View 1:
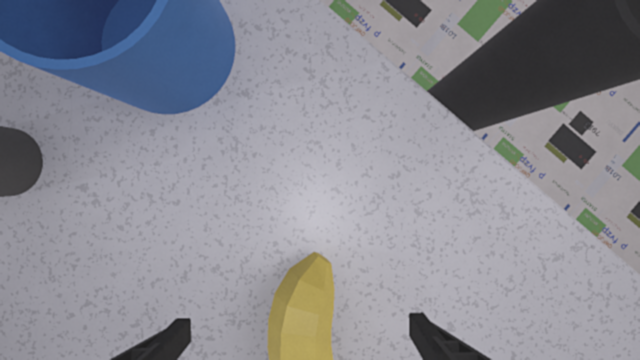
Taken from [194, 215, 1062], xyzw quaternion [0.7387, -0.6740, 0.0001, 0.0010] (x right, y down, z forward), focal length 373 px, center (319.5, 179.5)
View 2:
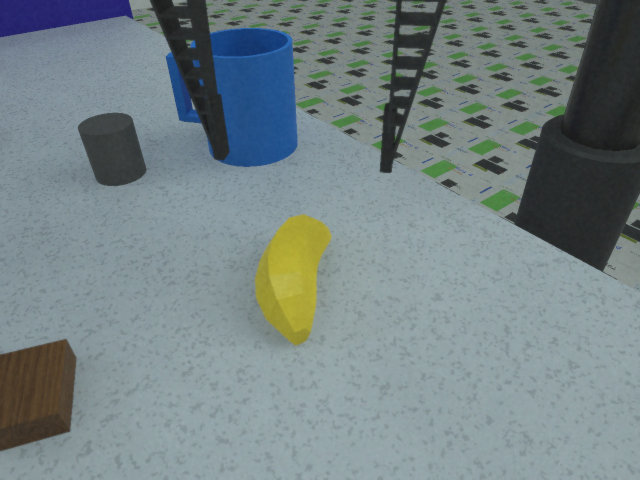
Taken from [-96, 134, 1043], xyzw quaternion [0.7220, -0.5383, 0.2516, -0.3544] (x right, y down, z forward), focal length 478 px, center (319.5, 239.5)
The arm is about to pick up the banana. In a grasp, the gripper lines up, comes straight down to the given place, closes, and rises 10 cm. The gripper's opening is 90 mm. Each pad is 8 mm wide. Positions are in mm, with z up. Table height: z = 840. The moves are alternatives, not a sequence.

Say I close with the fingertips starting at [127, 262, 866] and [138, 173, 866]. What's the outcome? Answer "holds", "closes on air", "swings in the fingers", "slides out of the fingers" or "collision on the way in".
slides out of the fingers

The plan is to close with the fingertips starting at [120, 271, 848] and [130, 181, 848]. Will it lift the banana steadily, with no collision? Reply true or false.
true
